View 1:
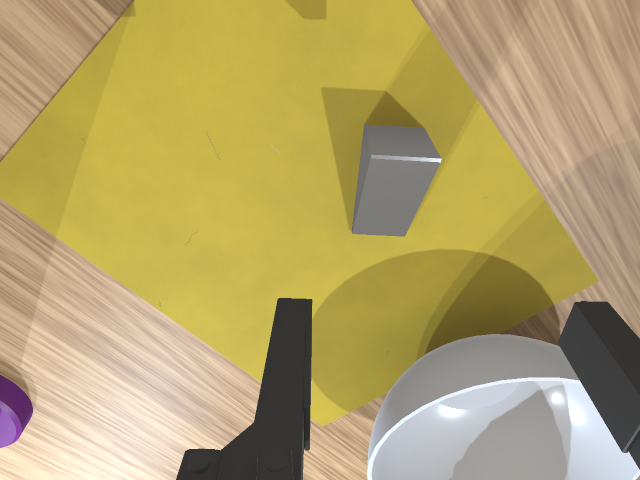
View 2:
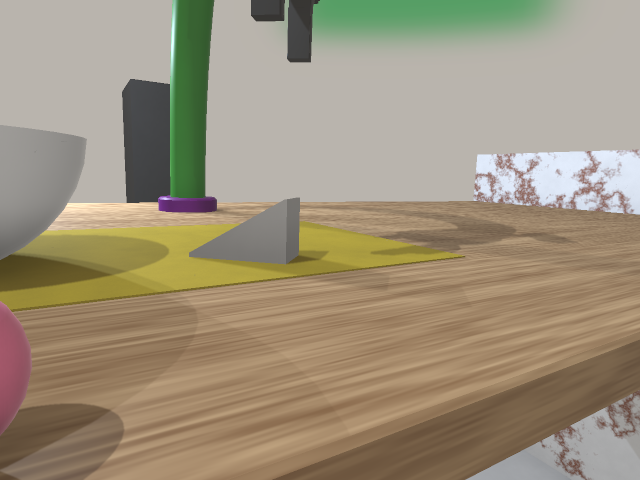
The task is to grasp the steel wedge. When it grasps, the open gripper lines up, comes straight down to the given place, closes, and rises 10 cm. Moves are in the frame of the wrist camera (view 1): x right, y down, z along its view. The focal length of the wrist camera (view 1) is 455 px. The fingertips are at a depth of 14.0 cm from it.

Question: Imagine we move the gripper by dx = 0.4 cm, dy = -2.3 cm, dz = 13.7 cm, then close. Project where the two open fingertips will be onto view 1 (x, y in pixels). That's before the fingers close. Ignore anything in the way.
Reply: [322, 242] and [451, 244]

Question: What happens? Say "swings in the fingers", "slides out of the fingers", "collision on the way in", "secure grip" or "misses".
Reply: misses
